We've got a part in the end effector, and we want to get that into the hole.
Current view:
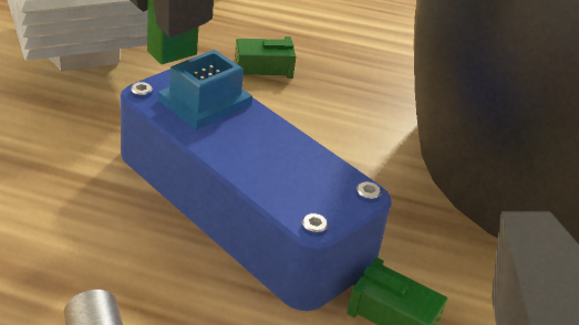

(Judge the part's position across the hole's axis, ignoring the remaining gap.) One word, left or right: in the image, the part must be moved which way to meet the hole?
right

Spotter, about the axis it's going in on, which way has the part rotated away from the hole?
Clockwise

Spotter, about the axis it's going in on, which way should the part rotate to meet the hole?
Counterclockwise

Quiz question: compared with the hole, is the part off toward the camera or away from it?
Away from it

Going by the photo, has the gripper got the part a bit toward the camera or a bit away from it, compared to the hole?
A bit away from the camera, 2.9 mm.

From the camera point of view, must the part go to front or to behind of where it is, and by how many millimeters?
To front, 2.9 mm
